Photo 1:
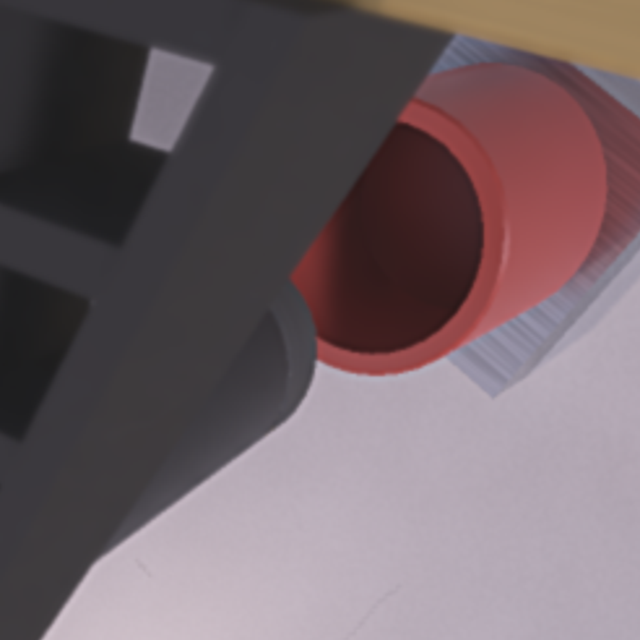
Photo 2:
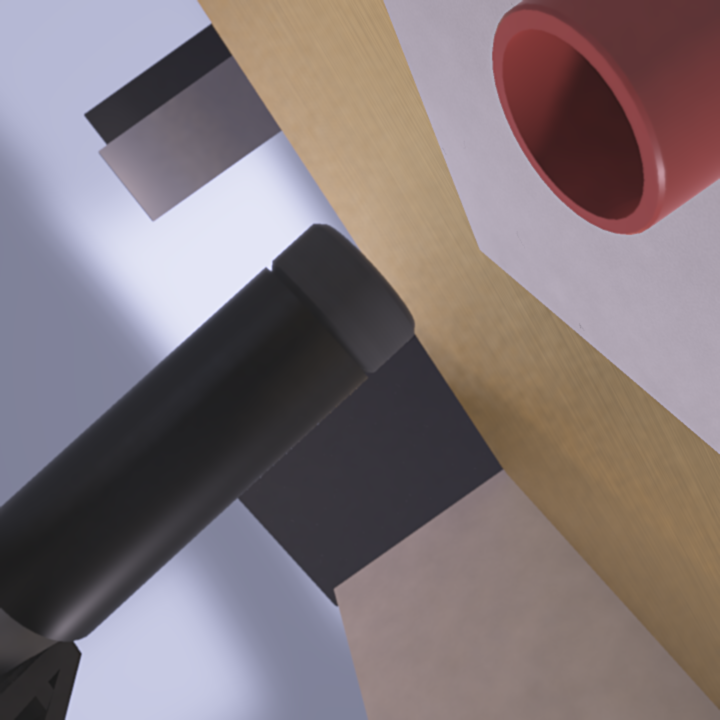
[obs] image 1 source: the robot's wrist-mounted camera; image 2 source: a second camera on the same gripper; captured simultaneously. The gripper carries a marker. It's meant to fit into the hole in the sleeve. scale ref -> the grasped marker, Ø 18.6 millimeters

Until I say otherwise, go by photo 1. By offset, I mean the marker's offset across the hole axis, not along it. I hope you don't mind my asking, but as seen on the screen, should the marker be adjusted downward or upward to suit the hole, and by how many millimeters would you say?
Upward, 4.1 mm
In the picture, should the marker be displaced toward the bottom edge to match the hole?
No
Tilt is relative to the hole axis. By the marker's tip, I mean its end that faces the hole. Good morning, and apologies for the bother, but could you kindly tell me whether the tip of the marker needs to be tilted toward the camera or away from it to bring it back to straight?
Toward
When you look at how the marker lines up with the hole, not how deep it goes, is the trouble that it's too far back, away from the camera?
Yes
